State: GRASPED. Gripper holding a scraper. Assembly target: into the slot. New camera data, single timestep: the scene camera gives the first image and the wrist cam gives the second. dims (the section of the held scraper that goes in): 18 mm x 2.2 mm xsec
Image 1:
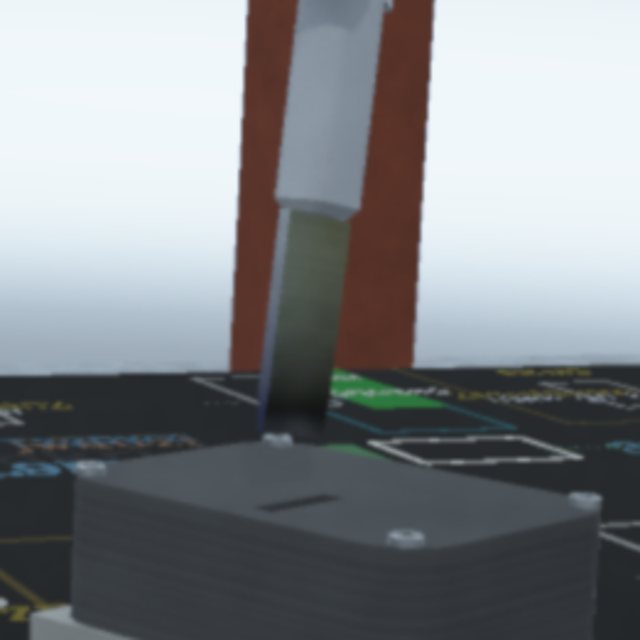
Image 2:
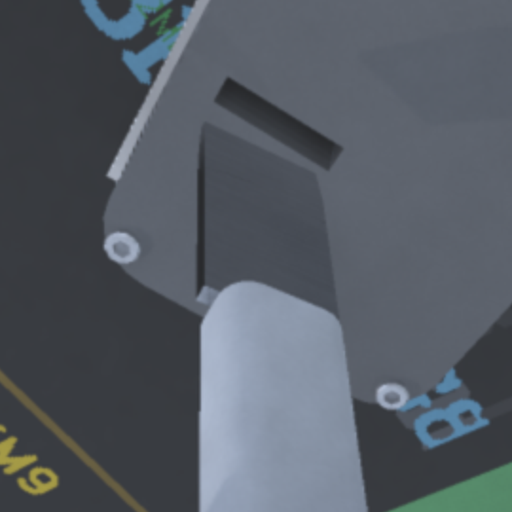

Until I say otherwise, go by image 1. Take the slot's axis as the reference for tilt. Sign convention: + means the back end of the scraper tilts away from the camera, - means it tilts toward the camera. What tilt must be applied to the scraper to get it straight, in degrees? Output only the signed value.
-9.1
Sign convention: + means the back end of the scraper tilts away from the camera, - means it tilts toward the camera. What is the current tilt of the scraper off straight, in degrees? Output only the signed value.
+9.1
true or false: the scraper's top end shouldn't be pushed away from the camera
true
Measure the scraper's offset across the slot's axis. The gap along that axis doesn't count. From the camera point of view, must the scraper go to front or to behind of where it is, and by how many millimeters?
To behind, 0.9 mm
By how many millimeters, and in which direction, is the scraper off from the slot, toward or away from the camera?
0.9 mm toward the camera
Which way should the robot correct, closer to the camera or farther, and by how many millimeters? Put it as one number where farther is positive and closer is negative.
+0.9 mm
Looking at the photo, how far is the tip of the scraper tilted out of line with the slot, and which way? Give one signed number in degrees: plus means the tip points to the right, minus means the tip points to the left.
-3.8°
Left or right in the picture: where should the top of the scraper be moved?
Left
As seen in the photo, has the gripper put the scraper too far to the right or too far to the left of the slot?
It has put it too far to the left.
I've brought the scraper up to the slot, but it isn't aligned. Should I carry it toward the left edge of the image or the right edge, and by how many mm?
The right edge, 2.2 mm
